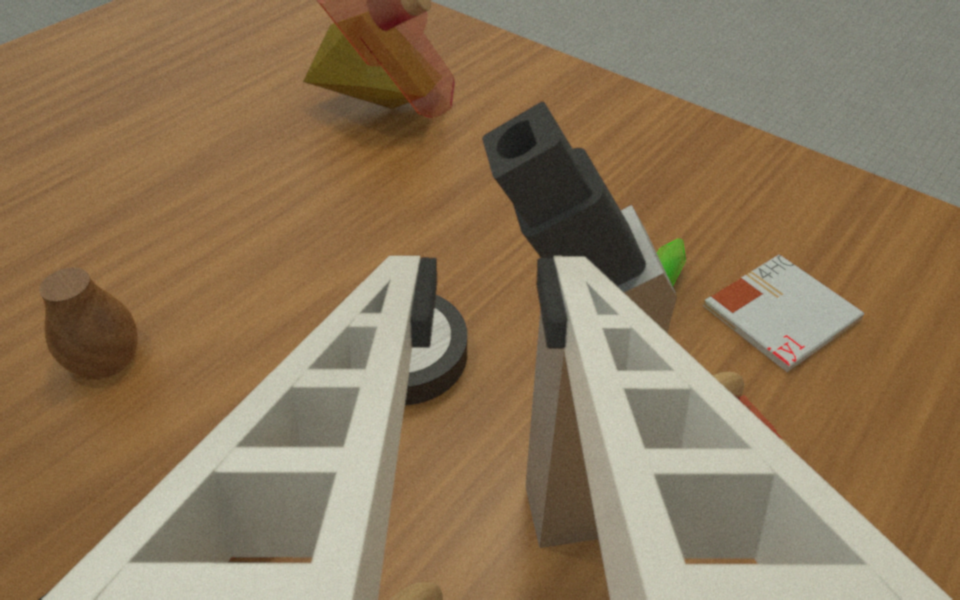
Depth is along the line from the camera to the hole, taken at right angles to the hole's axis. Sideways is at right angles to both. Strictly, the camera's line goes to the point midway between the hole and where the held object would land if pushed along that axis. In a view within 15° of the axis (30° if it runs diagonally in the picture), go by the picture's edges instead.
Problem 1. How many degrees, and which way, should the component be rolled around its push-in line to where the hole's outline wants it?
15° counterclockwise.
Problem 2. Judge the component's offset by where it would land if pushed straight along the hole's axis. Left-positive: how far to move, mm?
-7.4 mm
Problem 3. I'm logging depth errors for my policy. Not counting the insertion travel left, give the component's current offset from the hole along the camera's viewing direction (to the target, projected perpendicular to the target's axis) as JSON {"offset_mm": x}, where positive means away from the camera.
{"offset_mm": -1.5}
